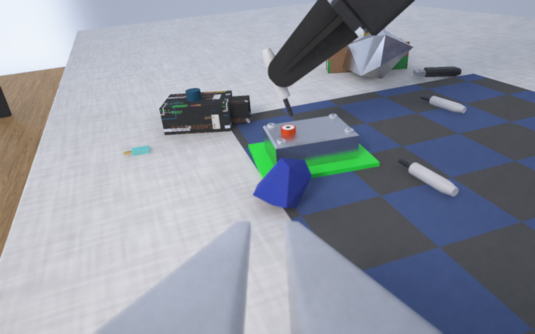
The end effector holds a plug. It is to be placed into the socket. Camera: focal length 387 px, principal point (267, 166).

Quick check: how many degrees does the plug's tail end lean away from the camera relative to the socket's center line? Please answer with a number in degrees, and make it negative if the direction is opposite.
6
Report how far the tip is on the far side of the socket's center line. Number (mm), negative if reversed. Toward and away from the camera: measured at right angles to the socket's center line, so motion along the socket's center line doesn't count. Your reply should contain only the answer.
-2
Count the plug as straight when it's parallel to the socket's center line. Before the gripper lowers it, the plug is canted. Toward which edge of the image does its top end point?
Left
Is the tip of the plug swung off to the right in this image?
Yes.
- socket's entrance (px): (288, 127)
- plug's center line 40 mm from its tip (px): (270, 62)
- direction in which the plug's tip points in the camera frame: [0.37, 0.87, 0.33]
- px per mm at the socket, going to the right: 1.4
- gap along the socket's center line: 10 mm
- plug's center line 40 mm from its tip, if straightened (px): (289, 59)
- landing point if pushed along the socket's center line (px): (292, 128)
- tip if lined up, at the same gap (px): (287, 114)
